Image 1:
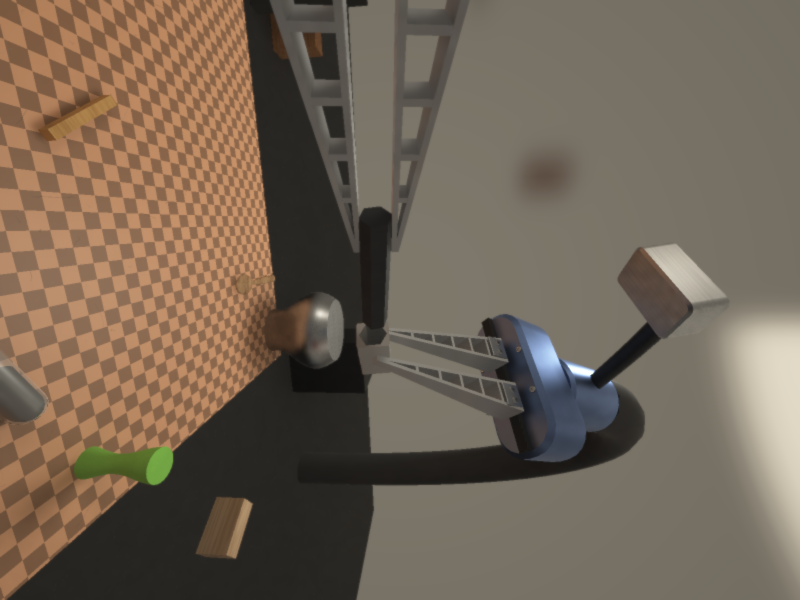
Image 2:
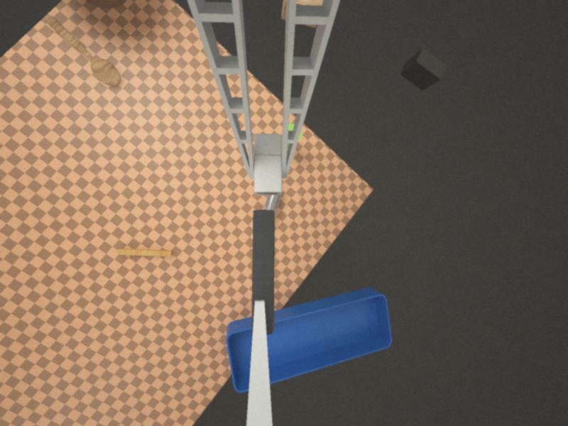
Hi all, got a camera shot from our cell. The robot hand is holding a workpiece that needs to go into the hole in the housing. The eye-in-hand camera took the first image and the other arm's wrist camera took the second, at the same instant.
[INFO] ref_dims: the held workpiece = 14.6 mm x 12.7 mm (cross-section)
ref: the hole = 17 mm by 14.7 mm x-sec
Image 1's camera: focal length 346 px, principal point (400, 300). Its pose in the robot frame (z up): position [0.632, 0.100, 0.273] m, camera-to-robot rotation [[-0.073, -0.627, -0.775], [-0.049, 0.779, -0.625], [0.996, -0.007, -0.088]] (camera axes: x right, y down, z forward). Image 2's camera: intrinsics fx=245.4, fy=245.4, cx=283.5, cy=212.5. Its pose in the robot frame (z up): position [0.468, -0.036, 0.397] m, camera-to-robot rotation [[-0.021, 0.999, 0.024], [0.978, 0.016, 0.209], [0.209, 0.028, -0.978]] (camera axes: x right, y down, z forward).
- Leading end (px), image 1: (375, 319)
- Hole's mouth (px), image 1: (372, 334)
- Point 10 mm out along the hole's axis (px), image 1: (371, 325)
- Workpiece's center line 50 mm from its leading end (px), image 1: (375, 257)
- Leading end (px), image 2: (264, 210)
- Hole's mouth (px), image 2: (267, 193)
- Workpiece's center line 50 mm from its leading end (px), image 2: (263, 291)
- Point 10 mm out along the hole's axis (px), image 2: (267, 208)
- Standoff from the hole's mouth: 11.3 mm
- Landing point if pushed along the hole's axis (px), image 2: (264, 193)
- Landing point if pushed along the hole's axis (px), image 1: (376, 330)
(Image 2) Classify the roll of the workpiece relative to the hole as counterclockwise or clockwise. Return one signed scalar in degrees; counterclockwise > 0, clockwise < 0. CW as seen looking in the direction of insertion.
11
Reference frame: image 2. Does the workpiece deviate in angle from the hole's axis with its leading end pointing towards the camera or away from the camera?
Away
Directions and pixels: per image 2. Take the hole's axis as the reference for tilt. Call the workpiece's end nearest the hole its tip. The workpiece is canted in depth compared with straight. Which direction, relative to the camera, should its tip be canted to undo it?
Toward the camera
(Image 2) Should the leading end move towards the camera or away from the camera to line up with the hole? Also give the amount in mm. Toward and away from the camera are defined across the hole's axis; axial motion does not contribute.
Away, 2.2 mm
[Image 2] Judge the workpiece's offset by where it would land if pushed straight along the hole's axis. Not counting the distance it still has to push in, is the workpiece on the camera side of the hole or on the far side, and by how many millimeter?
On the camera side, 2.2 mm.
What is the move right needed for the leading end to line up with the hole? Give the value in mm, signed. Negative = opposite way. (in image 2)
2.5
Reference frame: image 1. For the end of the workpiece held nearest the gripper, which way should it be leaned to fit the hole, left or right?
left
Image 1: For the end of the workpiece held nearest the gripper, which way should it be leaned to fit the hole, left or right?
left
